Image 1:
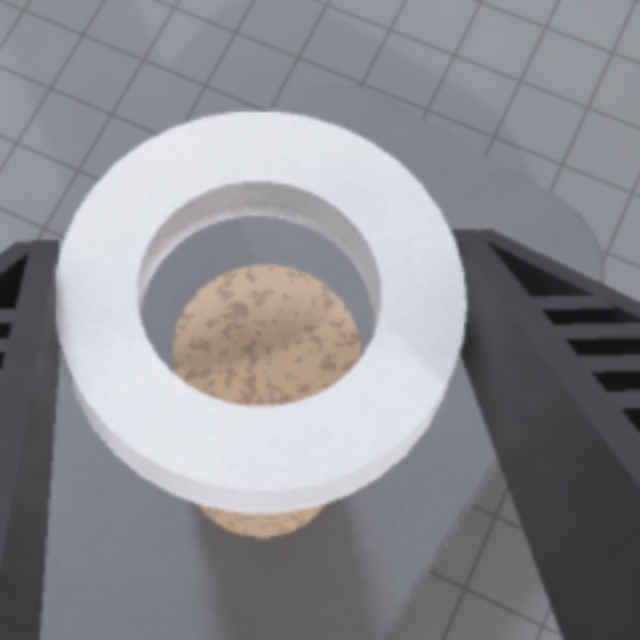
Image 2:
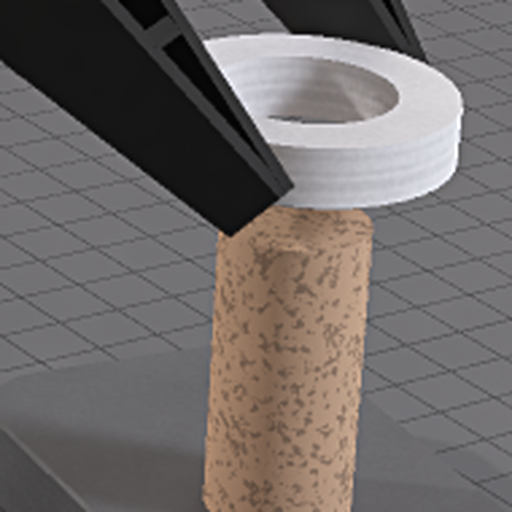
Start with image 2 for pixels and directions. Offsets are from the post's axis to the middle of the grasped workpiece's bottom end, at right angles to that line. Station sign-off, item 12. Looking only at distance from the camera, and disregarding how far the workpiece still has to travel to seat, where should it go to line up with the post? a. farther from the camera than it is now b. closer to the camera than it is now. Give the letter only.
b
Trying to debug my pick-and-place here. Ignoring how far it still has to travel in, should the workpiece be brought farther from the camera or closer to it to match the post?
Closer
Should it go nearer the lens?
Yes
